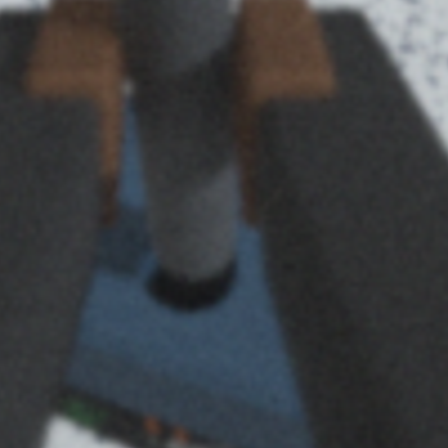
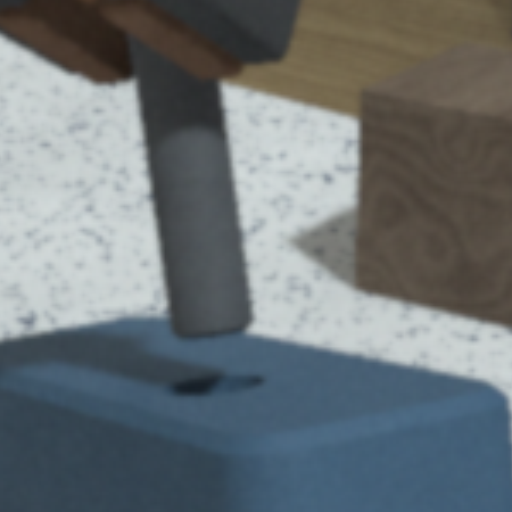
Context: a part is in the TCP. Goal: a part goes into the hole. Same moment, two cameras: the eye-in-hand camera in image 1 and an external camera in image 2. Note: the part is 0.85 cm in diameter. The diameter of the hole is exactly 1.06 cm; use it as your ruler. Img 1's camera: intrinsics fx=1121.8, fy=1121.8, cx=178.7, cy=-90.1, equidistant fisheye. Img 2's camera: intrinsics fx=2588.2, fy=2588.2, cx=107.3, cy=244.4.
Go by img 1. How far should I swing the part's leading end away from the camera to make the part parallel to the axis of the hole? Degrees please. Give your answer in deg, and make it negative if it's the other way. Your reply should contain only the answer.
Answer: 0
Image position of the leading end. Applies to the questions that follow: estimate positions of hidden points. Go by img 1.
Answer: [194, 244]
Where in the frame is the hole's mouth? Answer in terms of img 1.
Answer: [188, 268]
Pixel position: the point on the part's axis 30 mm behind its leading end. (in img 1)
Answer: [180, 85]
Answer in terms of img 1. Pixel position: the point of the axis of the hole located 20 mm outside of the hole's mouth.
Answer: [190, 180]
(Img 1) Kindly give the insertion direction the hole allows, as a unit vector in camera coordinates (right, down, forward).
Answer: [0.00, 0.67, 0.75]
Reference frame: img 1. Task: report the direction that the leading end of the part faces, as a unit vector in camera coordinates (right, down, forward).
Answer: [0.05, 0.67, 0.74]
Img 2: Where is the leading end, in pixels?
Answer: [213, 332]
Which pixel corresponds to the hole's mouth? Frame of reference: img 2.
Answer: [213, 385]
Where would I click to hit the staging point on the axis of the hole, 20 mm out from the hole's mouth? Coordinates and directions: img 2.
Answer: [191, 188]
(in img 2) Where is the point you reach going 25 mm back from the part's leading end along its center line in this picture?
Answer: [178, 85]
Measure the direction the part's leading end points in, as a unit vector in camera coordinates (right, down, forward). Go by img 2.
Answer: [0.14, 0.99, 0.08]
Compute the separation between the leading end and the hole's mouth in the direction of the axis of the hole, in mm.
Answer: 5.3 mm
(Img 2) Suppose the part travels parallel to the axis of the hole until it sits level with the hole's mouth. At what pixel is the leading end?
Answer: [219, 384]
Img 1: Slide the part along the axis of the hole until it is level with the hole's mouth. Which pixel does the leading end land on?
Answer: [193, 265]
